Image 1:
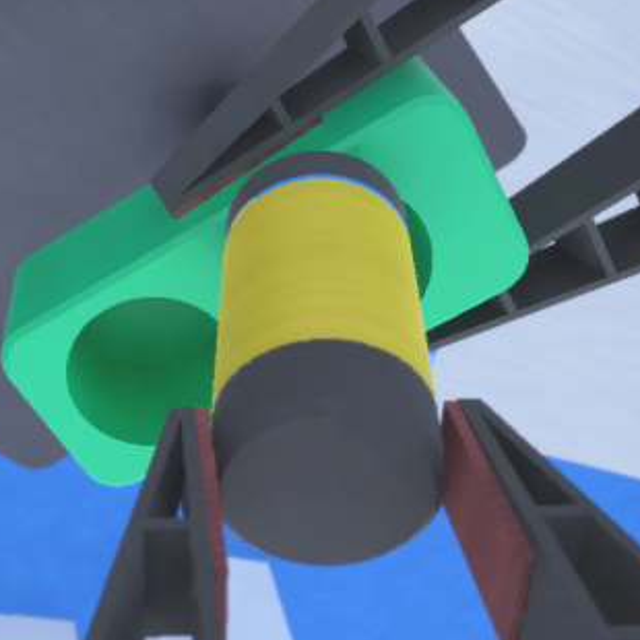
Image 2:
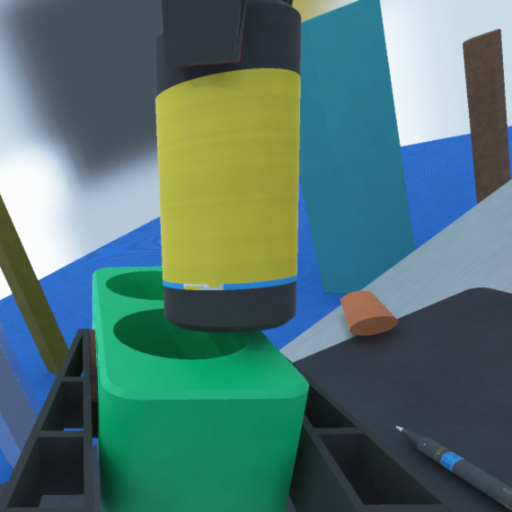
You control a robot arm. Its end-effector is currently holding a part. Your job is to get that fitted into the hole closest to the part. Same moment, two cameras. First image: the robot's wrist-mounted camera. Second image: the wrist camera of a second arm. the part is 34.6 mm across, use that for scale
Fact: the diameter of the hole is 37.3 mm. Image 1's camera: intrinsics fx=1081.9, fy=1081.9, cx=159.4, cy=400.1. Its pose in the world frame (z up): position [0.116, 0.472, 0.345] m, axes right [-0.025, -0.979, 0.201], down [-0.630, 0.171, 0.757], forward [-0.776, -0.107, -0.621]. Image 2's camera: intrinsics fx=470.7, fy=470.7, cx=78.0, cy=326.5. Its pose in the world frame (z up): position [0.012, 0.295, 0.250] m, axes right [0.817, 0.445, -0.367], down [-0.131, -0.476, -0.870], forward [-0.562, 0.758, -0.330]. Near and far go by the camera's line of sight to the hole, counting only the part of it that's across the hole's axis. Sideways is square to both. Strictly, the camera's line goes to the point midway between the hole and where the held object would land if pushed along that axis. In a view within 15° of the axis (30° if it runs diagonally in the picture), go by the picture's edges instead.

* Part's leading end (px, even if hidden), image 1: (314, 225)
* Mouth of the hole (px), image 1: (341, 271)
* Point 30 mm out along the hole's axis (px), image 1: (370, 343)
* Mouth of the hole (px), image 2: (179, 330)
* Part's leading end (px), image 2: (227, 320)
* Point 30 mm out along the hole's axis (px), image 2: (186, 223)
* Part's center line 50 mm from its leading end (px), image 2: (225, 129)
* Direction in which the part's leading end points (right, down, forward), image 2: [0.08, 0.98, 0.20]
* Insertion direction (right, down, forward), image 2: [0.02, 0.93, 0.37]
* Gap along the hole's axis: 3.0 mm
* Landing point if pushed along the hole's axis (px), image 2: (226, 330)
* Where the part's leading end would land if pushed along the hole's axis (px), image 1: (312, 219)
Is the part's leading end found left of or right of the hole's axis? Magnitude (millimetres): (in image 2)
Right, 12.8 mm
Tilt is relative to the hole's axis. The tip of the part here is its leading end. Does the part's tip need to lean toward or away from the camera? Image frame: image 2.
It needs to lean away from the camera.
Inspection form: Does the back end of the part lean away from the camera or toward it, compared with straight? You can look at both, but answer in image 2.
The back end leans 9° away from the camera.
